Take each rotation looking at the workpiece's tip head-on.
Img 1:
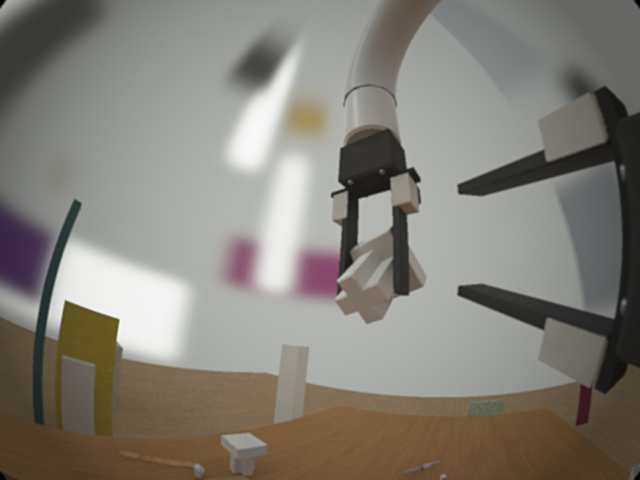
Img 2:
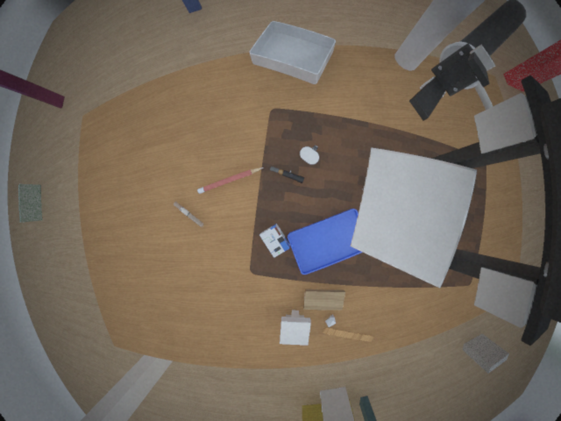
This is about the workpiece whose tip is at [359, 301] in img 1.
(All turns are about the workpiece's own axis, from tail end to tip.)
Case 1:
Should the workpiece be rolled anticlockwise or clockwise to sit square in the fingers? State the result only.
clockwise
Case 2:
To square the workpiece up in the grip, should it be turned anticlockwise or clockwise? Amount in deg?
clockwise, 17 deg
